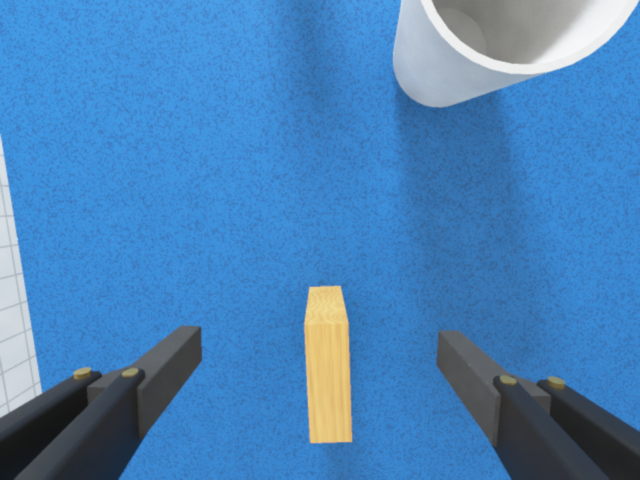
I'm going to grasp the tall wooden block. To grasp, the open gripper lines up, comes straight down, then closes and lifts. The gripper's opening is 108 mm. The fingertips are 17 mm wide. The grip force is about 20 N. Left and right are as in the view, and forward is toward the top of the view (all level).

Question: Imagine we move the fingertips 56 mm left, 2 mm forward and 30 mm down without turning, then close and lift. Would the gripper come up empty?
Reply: Yes

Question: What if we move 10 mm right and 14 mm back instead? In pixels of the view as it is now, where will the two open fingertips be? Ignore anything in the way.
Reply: (225, 372) and (458, 377)

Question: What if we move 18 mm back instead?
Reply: (203, 380) and (435, 384)
